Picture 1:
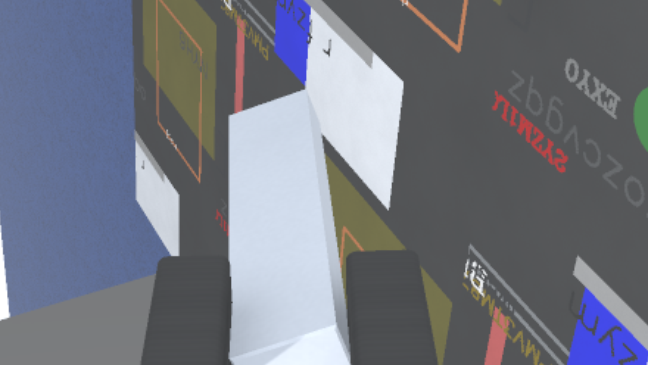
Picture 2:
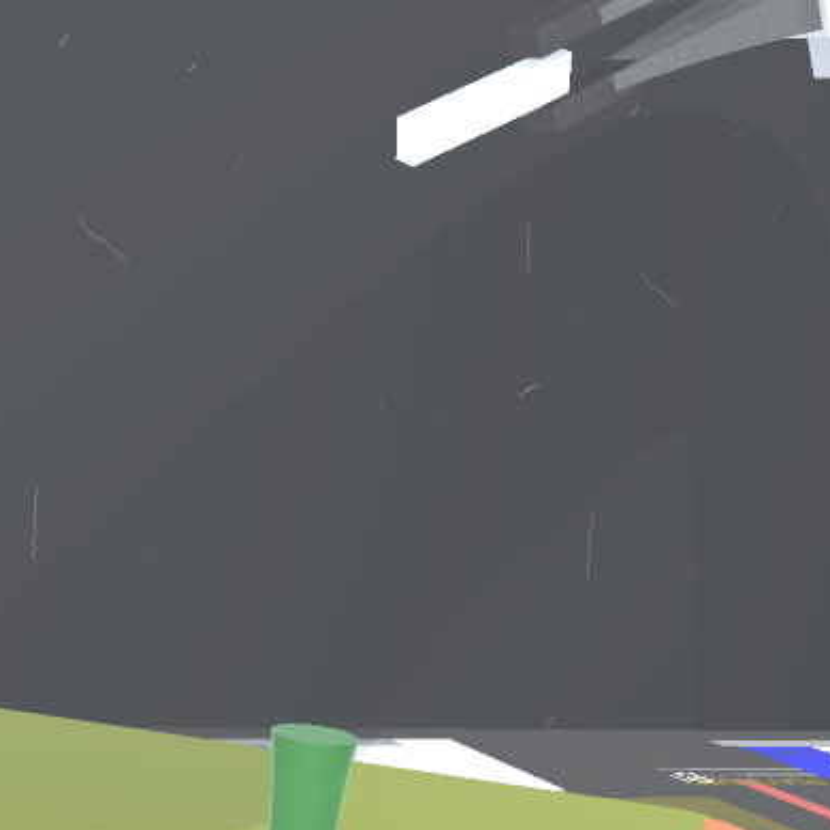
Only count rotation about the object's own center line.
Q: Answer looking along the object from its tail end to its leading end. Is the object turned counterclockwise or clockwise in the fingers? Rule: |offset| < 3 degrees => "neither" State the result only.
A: Counterclockwise
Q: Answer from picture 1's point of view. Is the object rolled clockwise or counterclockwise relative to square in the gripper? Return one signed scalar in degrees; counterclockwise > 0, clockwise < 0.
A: 18
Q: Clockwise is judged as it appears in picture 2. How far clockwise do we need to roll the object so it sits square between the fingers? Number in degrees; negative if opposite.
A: -18
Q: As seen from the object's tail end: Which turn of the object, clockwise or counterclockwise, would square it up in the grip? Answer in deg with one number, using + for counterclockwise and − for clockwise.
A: -18
